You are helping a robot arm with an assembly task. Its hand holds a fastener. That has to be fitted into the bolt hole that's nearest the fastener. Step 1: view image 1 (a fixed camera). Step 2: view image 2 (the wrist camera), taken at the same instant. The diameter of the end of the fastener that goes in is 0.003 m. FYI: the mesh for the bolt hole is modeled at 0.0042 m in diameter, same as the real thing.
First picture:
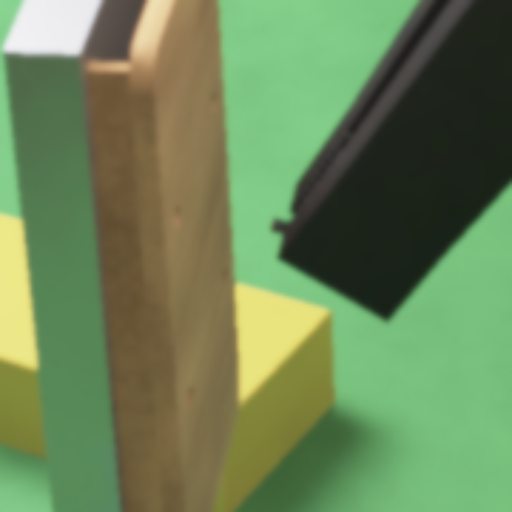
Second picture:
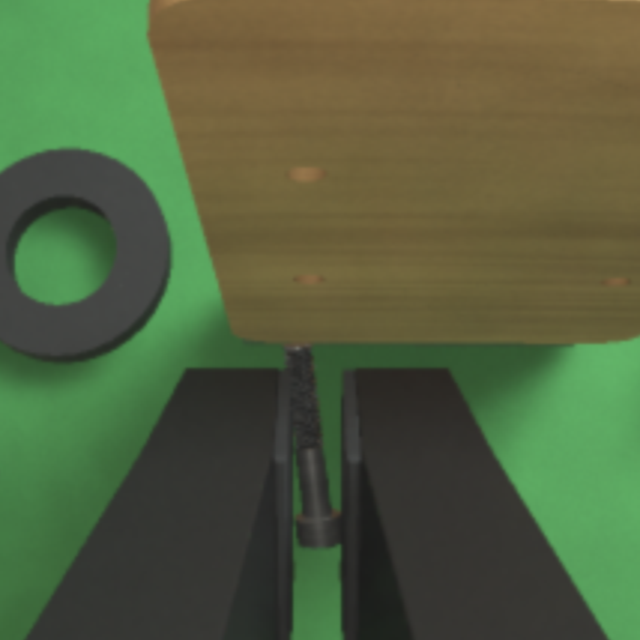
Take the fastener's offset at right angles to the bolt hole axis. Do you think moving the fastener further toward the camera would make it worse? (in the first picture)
Yes
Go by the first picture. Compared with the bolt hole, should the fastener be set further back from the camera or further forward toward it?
Further back
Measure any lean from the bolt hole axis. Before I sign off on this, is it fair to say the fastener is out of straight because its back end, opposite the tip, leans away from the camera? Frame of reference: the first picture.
Yes
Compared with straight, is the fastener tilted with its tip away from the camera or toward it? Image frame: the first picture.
It's tilted with its tip toward the camera.
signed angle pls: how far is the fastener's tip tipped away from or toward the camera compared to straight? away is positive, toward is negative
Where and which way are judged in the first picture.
-17.0°
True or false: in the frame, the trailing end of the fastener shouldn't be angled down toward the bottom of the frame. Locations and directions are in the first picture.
True
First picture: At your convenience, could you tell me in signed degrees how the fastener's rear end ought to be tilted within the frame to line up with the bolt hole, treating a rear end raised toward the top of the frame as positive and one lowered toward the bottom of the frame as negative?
+13.0°
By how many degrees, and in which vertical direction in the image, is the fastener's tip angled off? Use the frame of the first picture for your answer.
13.0° up
